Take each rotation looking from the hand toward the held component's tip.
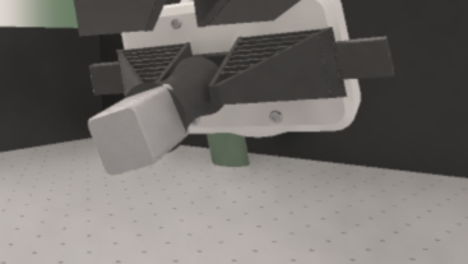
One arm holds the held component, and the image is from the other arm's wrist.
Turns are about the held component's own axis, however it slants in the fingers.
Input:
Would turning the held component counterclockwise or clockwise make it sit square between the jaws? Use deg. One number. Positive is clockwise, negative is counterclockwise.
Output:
-14
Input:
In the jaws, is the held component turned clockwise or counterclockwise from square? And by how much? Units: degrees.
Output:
Clockwise, 14°
